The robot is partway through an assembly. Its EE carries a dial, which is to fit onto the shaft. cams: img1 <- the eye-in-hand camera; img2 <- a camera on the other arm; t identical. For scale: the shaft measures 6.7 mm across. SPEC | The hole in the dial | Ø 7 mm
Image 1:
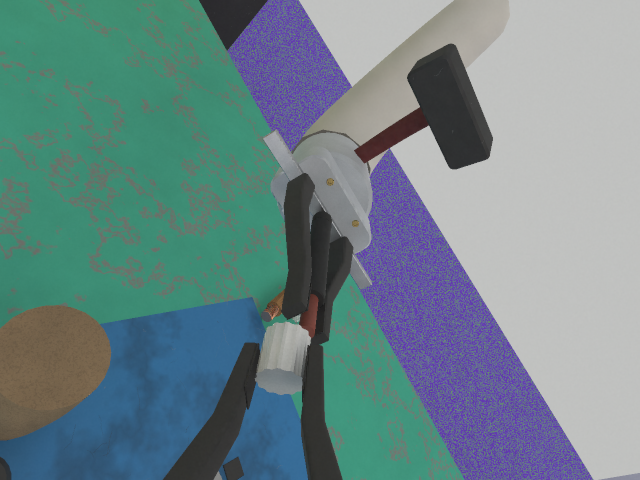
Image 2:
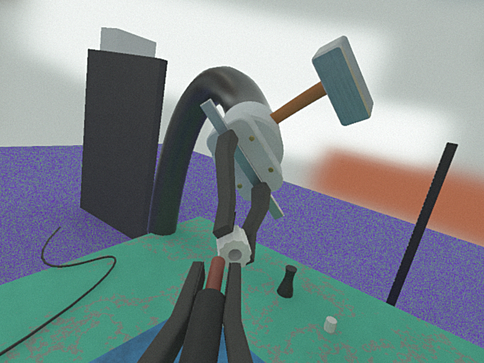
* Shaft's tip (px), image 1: (306, 332)
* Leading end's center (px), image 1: (287, 336)
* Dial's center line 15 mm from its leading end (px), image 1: (281, 373)
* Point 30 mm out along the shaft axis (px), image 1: (297, 394)
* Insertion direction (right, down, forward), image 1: [0.06, -0.44, 0.90]
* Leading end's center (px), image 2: (234, 255)
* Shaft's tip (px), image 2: (218, 261)
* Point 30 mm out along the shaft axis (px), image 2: (225, 225)
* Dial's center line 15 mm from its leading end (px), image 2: (231, 240)
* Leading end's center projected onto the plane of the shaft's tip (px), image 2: (233, 266)
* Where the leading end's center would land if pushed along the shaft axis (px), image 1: (290, 322)
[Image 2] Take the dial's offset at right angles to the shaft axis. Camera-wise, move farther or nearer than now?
Nearer
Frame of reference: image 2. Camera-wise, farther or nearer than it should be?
Farther
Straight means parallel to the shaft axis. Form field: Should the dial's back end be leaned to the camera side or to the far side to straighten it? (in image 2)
The back end should be leaned 11° to the camera side.
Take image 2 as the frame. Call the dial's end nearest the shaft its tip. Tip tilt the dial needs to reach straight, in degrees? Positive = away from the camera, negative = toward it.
+11°
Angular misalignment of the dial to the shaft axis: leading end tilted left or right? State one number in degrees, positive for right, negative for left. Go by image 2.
10
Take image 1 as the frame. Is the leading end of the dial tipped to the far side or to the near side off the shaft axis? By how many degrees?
Near side, 15 deg
